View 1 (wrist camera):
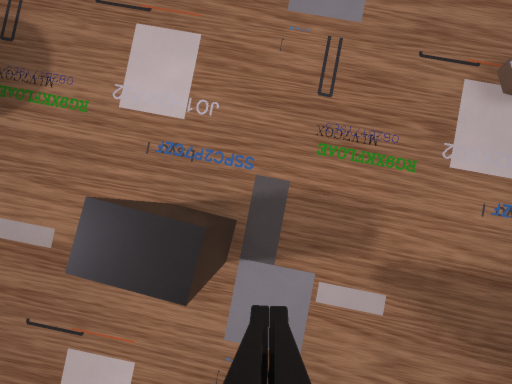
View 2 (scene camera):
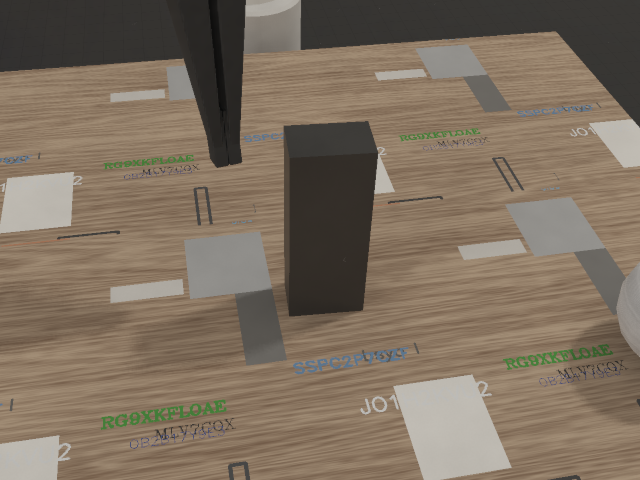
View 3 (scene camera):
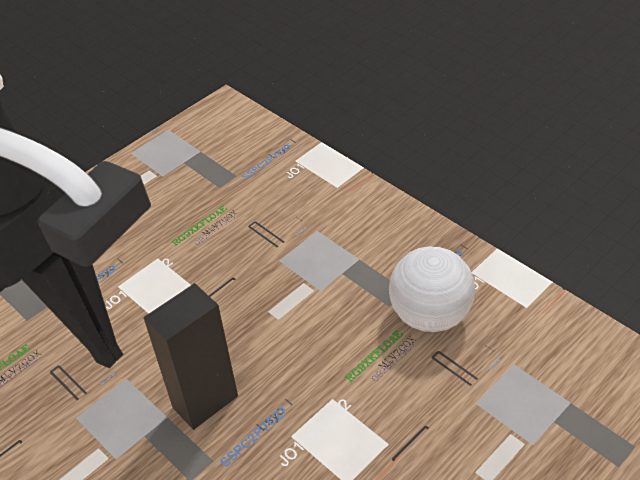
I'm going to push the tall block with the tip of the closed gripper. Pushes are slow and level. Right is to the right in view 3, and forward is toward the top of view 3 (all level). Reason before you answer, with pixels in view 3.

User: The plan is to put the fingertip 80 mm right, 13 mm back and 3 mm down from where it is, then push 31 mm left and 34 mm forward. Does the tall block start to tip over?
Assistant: Center of mass: [194, 359]
Path: [227, 373] to [186, 333]
The push is 87 mm up, and the edge of the base is 13 mm past the center of mass.
Tipping takes table friction over about 0.1, and most tables have more.
Answer: Yes
